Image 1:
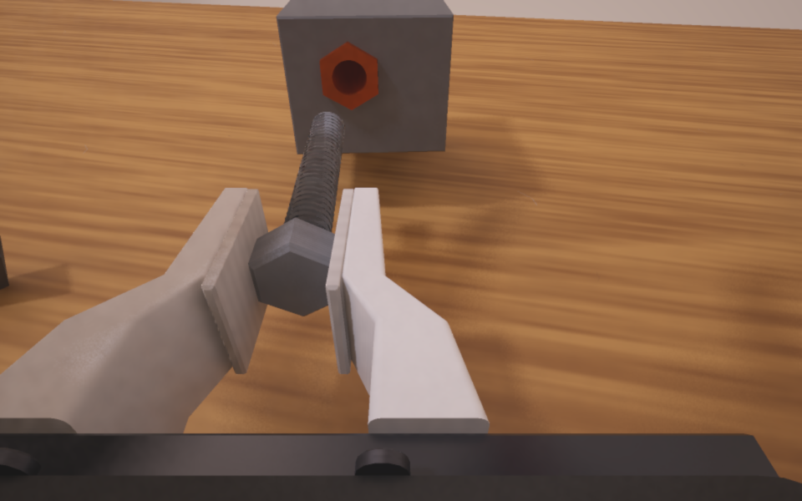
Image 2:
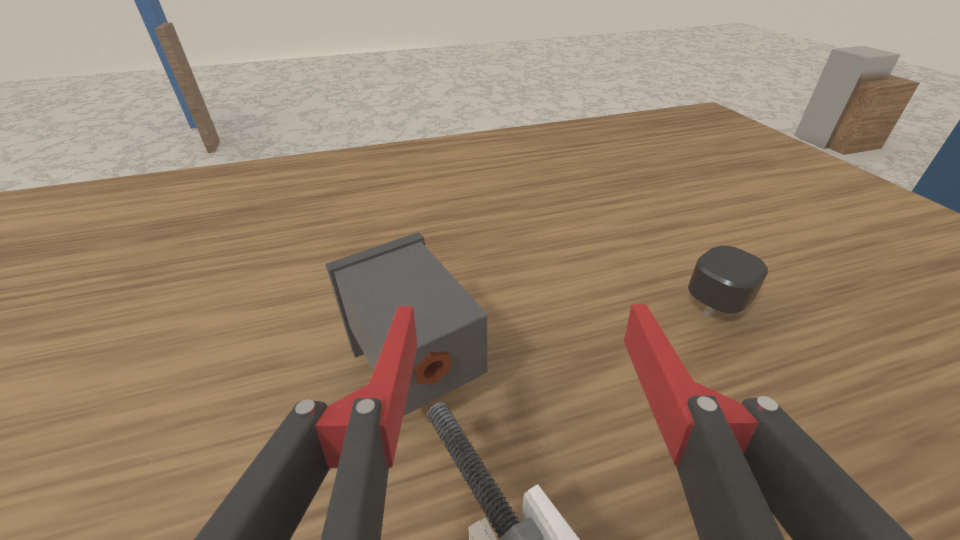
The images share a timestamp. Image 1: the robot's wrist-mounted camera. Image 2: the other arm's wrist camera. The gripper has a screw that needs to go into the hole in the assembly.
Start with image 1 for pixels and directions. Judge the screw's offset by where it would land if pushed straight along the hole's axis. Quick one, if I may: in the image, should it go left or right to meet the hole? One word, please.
right

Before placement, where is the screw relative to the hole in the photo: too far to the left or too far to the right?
It's too far to the left.

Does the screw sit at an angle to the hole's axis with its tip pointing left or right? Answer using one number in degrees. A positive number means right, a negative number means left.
0

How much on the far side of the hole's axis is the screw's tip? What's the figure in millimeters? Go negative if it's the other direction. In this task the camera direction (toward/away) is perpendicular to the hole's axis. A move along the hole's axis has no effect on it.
11.3

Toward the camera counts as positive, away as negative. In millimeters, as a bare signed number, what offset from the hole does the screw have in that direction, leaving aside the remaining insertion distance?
-11.3

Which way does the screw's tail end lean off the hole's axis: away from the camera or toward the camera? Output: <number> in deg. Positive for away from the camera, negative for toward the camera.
1

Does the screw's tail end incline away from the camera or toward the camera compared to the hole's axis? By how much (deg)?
Away, 1°

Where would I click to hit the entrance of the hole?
(349, 78)

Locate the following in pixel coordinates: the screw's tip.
(328, 127)

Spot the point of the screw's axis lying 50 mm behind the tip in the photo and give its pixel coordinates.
(308, 226)

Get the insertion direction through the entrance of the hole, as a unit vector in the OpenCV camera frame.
[-0.05, -0.61, 0.79]

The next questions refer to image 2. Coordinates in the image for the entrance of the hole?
(433, 369)

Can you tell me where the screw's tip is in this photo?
(436, 409)

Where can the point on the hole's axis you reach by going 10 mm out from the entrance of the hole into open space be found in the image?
(444, 384)

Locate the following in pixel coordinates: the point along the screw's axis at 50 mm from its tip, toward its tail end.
(498, 510)

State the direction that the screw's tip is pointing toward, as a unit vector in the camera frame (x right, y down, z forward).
[-0.54, -0.54, 0.65]

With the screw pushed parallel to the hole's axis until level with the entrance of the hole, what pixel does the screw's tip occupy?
(423, 389)

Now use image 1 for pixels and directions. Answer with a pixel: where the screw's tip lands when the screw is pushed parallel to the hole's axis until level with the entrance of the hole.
(331, 111)

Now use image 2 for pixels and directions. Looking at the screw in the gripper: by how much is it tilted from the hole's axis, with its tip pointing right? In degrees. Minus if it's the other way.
1
